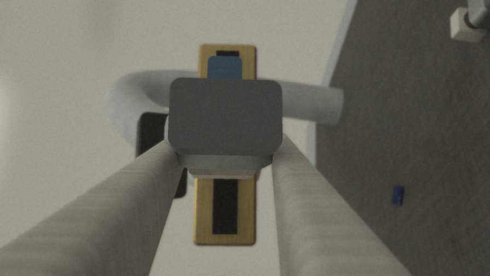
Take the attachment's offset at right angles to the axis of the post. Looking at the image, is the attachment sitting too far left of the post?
Yes

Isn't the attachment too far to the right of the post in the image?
No

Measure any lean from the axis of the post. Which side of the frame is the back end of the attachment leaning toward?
Right

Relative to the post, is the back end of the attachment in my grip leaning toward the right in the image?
Yes

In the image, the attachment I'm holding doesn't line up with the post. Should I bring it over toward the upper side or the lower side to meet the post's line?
upper

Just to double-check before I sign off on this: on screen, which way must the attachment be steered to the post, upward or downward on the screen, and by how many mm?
Upward, 29.6 mm

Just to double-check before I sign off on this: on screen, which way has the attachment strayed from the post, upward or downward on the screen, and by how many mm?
Downward, 29.6 mm
